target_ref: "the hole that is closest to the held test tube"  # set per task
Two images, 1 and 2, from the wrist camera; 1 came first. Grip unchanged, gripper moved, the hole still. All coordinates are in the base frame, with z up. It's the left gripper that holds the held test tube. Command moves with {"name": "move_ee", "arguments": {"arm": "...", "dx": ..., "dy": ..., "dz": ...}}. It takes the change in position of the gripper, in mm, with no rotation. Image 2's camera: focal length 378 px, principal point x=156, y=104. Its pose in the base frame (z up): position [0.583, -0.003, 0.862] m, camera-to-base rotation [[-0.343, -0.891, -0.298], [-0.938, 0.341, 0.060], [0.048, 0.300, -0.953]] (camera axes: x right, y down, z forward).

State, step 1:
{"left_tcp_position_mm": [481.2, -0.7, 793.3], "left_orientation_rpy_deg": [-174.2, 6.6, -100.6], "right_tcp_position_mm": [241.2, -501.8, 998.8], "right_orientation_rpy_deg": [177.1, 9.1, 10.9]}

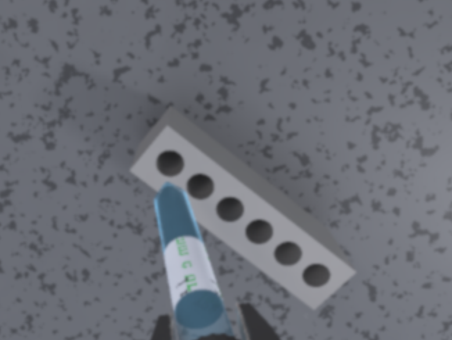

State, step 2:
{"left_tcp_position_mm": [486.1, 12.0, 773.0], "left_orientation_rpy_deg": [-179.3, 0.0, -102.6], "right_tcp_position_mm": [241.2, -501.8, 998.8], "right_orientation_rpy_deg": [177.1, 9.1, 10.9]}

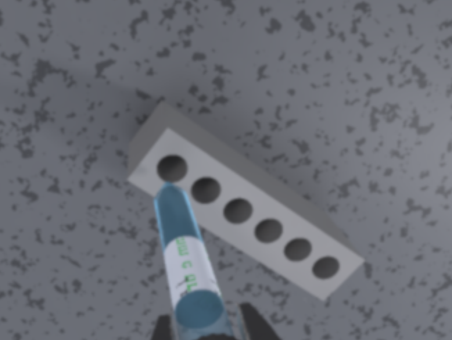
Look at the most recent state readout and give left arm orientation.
[-179.3, 0.0, -102.6]
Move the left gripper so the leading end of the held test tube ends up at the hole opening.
{"name": "move_ee", "arguments": {"arm": "left", "dx": 3.7, "dy": -4.8, "dz": -8.1}}
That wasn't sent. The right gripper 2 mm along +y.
{"name": "move_ee", "arguments": {"arm": "right", "dx": 0.0, "dy": 2.0, "dz": 0.0}}
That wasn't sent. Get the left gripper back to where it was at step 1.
{"name": "move_ee", "arguments": {"arm": "left", "dx": -4.9, "dy": -12.7, "dz": 20.3}}
